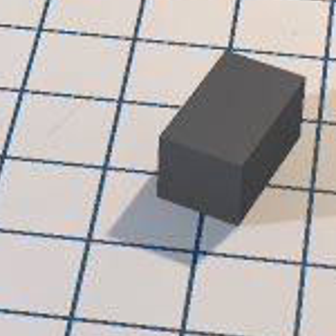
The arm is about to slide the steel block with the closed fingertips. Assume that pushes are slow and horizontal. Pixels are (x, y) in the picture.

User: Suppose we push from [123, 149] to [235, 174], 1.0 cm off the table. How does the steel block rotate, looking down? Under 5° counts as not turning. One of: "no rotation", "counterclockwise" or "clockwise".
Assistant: counterclockwise
